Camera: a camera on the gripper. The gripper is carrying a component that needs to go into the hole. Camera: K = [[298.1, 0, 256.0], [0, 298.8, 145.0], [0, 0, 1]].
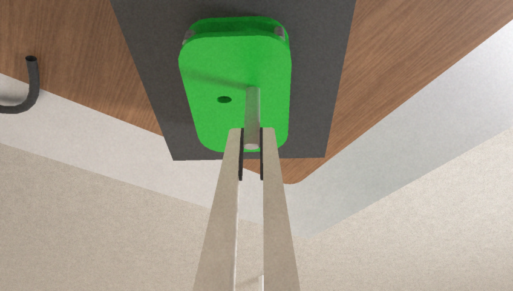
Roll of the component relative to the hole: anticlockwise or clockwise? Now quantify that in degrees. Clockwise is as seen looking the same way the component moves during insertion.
0 degrees

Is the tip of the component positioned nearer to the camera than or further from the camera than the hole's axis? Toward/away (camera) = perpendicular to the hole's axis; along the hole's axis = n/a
nearer

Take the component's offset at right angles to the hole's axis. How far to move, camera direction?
8.8 mm away from the camera.
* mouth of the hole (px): [224, 99]
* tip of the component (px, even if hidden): [252, 88]
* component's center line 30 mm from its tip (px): [251, 131]
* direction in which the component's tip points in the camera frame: [0.01, -0.75, 0.67]
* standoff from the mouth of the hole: 0.1 mm
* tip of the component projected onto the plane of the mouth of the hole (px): [252, 88]
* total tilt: 0 degrees
